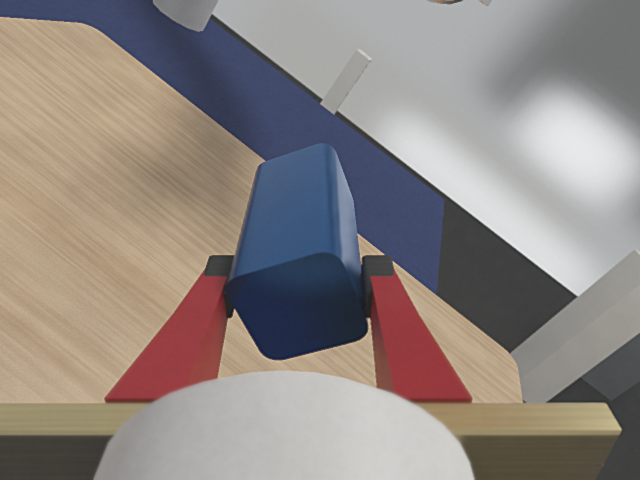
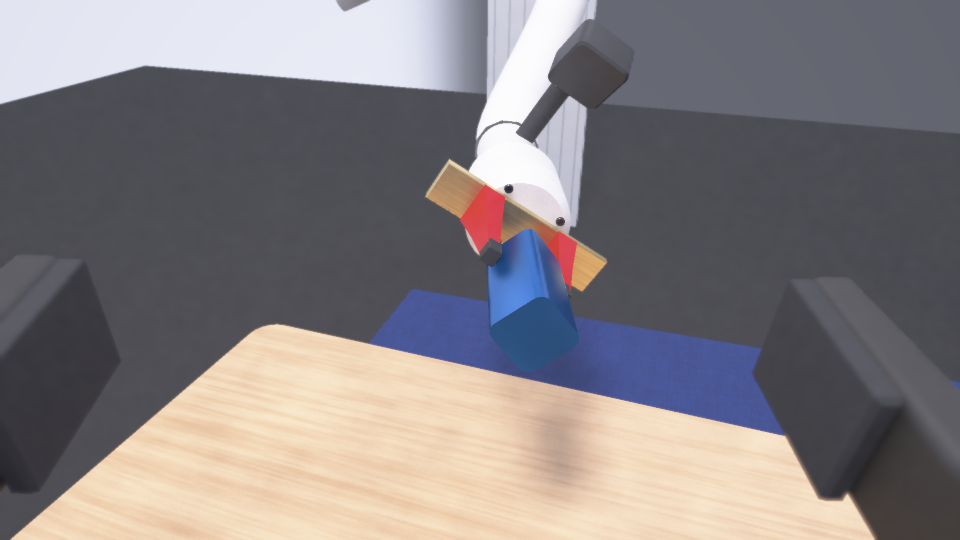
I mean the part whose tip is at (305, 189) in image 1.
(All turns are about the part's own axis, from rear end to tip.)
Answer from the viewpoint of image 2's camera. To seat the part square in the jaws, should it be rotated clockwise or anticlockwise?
Anticlockwise
